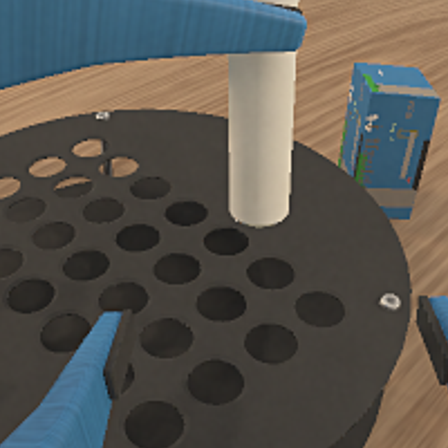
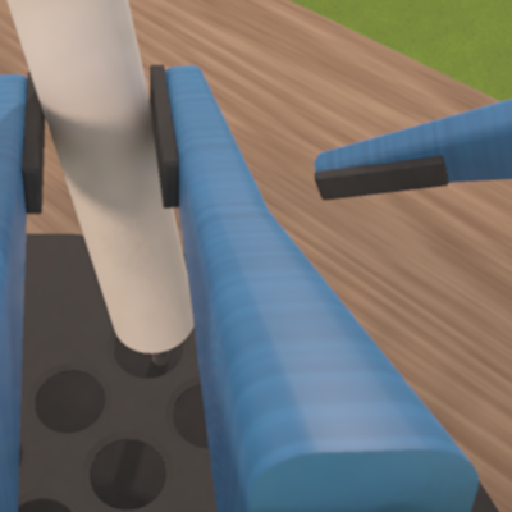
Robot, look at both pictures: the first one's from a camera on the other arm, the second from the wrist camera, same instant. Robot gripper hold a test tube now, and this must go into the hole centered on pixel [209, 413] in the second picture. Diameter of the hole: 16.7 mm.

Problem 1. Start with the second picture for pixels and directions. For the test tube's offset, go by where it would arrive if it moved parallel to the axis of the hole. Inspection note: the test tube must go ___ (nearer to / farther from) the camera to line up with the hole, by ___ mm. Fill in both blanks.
Farther from, 4.8 mm

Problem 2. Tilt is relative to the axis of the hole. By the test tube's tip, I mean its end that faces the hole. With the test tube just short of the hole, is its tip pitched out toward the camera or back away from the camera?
Back away from the camera

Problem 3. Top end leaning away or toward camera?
toward

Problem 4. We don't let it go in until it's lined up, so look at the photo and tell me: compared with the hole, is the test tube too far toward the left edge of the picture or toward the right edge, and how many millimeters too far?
Toward the left edge, 9.0 mm

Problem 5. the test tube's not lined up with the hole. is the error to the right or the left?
to the left

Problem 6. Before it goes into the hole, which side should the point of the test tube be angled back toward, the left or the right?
It should be angled back toward the left.
